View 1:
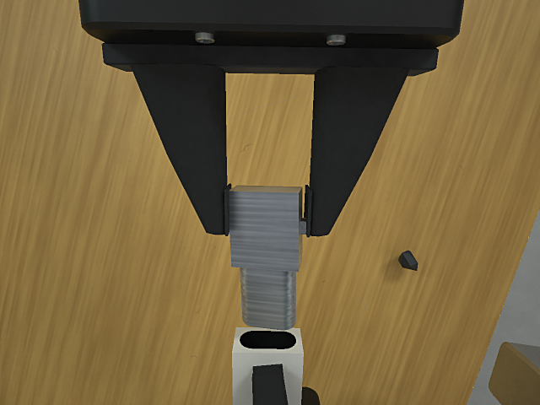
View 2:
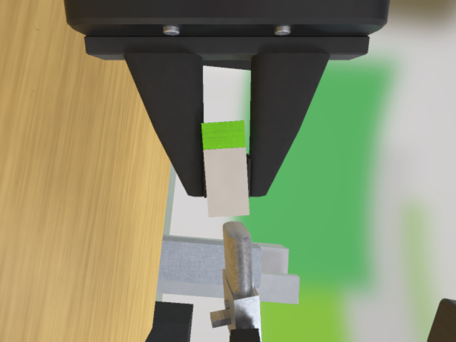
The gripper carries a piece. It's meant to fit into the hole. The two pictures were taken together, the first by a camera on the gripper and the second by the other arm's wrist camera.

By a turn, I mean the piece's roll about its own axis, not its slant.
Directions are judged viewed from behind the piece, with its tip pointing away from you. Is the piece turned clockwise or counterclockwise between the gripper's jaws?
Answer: clockwise

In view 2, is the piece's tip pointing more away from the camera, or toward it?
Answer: toward

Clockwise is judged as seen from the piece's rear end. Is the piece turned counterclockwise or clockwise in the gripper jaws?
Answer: clockwise

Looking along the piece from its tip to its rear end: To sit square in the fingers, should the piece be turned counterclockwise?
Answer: no

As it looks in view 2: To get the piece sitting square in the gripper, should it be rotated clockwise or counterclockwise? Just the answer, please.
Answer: clockwise
